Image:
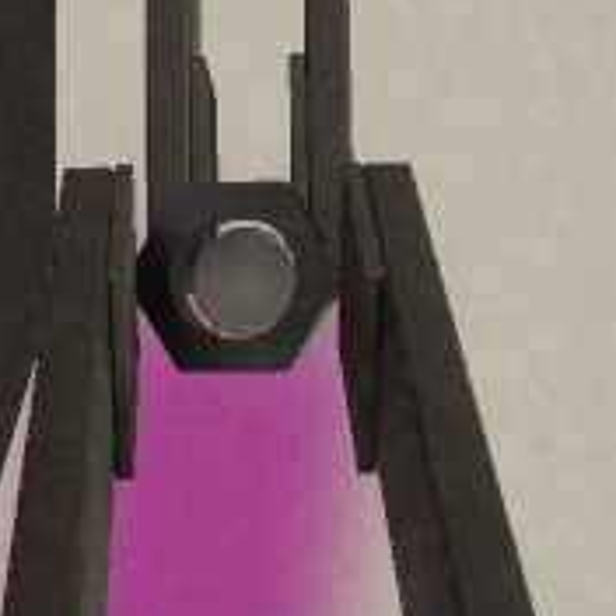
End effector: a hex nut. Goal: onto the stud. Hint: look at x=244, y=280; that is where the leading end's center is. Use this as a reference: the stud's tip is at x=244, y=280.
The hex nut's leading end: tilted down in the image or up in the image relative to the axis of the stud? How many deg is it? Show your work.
Leading end at x=244, y=280
10 mm back along its center line: x=230, y=276
If it were straight, that would be at x=238, y=275
The difference has a component of 0.4 px down in the image
At about 12.03 px/mm, that's 0.4 / 12.03 = 0.0 mm
Its rear end leans asin(0.0 / 10) = 0° that way
Answer: 0 degrees
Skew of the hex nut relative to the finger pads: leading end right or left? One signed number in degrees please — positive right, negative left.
8
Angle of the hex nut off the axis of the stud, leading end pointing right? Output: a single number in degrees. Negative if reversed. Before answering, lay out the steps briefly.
Leading end at x=244, y=280
10 mm back along its center line: x=230, y=276
If it were straight, that would be at x=238, y=275
The difference has a component of 8.6 px left
At about 12.03 px/mm, that's 8.6 / 12.03 = 0.7 mm
Its rear end leans asin(0.7 / 10) = 4° that way, so its leading end points right
Answer: 4
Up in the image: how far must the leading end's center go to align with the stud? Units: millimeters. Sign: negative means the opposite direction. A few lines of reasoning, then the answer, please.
Leading end at x=244, y=280, stud at x=244, y=280
Gap along the axis ≈ 1.9 mm
Pushed straight on, it lands at x=245, y=280
Its miss has a component of 0.1 px up in the image
Scale that way ≈ 11.18 px/mm
Offset = 0.1 / 11.18 = 0.0 mm
Answer: 0.0
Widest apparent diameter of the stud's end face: 107 px
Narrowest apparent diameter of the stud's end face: 106 px
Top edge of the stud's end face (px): x=244, y=227
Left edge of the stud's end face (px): x=191, y=280
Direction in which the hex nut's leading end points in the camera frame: [0.10, 0.04, 0.99]
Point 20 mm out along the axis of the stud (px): x=233, y=272
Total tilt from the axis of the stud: 4 degrees
